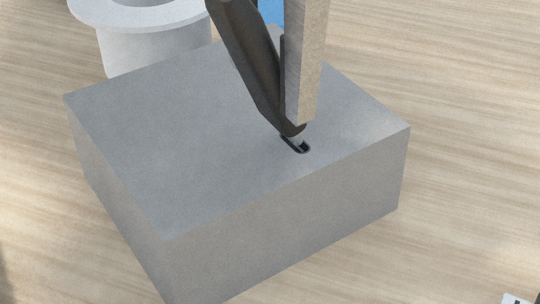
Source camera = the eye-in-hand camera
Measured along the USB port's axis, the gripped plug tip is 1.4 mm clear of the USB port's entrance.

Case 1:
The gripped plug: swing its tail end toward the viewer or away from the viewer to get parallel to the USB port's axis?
away
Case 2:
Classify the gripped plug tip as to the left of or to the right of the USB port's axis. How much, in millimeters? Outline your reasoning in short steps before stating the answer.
Tip at (291, 135), USB port at (294, 141)
Gap along the axis ≈ 1.4 mm
Pushed straight in, it lands at (291, 139)
Its miss has a component of 3.7 px to the left
Scale that way ≈ 4.25 px/mm
Offset = 3.7 / 4.25 = 0.9 mm
Answer: left, 0.9 mm
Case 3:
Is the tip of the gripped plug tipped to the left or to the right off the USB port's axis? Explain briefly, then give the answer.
Tip at (291, 135)
30 mm back along its center line: (248, 45)
If it were straight, that would be at (292, 21)
The difference has a component of 42.5 px to the left
At about 4.98 px/mm, that's 42.5 / 4.98 = 8.5 mm
Its tail end leans asin(8.5 / 30) = 16° that way, so its tip points to the right
Answer: right
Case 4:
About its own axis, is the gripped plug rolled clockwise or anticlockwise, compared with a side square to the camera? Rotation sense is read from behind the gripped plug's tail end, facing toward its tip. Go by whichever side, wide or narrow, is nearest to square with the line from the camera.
anticlockwise
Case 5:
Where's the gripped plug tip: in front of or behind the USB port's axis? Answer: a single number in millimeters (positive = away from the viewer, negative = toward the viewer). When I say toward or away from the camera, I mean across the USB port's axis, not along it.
0.6
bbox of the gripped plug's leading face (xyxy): [279, 124, 303, 146]
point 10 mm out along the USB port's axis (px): (295, 107)
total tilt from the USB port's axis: 20 deg
